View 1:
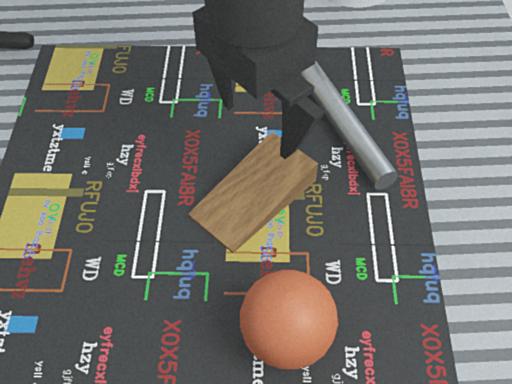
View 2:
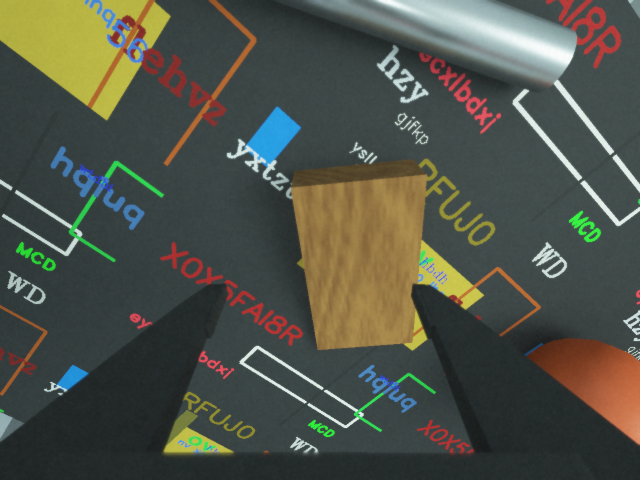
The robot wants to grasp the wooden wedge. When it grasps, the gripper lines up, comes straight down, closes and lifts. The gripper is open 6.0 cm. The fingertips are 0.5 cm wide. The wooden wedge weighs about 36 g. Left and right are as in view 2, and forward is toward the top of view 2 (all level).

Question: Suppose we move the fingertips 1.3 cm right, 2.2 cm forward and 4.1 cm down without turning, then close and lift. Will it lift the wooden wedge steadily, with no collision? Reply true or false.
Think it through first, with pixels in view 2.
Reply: Open fingertips: (275, 185) and (426, 185)
Their height above the table: 0.9 cm
Way in: clear.
The fingers overlap it by 1.4 cm from their tips.
Width at the pads: 4.9 cm
Once gripped, the pads press on it about 5° from head-on.
Weight: about 36 g
Center of mass: (359, 248), 2.9 cm horizontally from the middle of where it's gripped
The pads can hold that.
Answer: true
